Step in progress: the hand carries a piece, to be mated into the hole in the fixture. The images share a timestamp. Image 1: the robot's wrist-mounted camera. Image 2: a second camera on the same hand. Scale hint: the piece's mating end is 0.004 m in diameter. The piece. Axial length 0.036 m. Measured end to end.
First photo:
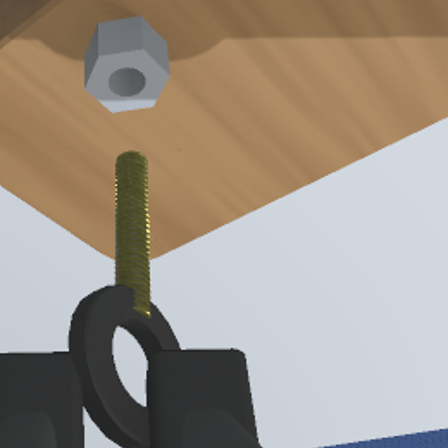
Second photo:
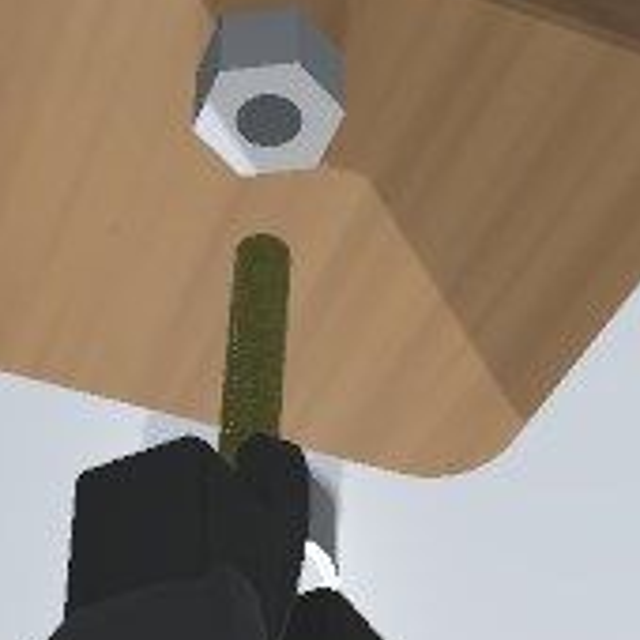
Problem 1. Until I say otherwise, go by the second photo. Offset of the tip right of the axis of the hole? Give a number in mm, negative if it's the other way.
0
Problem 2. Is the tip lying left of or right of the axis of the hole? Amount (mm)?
0 mm
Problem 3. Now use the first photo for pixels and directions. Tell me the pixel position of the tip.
[131, 160]
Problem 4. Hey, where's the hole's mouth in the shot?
[126, 82]
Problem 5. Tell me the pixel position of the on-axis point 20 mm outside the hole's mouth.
[132, 197]
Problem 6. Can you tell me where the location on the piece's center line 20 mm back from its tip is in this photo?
[132, 300]
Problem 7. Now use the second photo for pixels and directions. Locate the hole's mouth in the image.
[268, 121]
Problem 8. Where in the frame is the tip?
[263, 253]
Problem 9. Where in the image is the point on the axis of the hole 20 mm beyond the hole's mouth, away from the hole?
[265, 313]
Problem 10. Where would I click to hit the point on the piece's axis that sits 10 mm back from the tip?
[255, 357]
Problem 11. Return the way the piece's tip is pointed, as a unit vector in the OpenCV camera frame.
[0.05, -0.77, 0.64]
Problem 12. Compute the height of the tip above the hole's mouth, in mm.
14
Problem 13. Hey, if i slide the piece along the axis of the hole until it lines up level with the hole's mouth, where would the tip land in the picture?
[265, 123]
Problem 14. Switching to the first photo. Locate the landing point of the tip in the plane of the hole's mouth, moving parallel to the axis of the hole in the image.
[127, 84]
